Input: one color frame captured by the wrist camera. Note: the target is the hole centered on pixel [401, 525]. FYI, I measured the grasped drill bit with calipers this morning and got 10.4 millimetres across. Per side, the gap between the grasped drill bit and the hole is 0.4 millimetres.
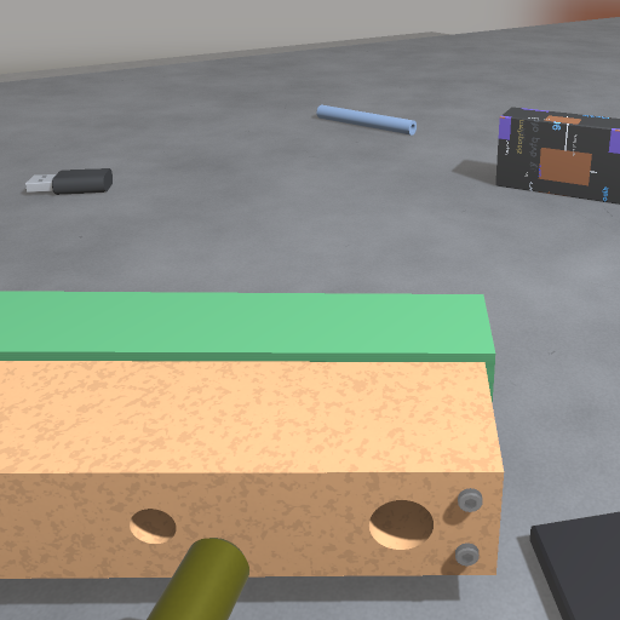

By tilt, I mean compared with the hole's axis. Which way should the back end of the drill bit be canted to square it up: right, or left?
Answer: It should be canted right.

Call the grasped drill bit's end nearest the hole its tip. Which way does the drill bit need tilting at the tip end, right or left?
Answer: Left

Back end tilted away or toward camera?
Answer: away

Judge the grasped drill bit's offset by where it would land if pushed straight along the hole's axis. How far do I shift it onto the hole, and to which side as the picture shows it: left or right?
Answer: 28.4 mm to the right

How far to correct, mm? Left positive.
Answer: -28.4 mm
